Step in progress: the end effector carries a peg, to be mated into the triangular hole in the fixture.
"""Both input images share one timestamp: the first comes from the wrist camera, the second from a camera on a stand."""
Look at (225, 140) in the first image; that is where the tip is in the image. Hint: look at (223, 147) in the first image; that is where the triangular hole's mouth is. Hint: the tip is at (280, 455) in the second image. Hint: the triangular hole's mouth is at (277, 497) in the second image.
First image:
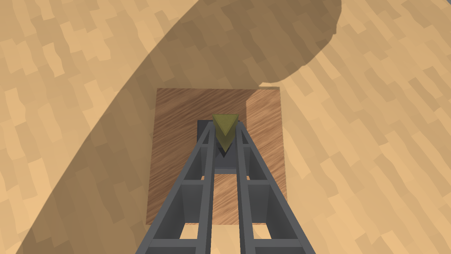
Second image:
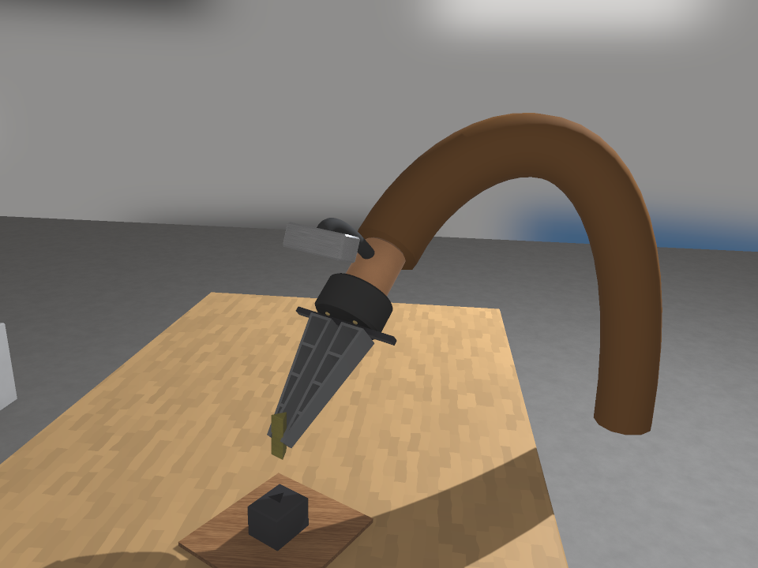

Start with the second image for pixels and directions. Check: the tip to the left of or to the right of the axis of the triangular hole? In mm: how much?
3.6 mm right
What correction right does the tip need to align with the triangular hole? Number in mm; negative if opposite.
-3.6
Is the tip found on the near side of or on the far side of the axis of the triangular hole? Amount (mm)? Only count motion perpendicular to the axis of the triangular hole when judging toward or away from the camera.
3.7 mm to the far side
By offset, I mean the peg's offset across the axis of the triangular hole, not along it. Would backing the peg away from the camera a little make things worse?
Yes
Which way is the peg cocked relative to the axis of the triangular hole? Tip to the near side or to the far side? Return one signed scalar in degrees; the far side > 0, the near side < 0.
1
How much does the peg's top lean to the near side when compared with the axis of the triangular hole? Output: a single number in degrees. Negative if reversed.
1
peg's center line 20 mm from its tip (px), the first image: (225, 132)
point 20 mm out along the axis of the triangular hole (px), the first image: (224, 141)
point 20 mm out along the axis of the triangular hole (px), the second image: (276, 478)
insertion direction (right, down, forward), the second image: [-0.03, 0.96, 0.29]
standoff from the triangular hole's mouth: 41.9 mm
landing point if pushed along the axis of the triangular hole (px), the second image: (281, 494)
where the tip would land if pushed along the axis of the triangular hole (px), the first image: (223, 153)
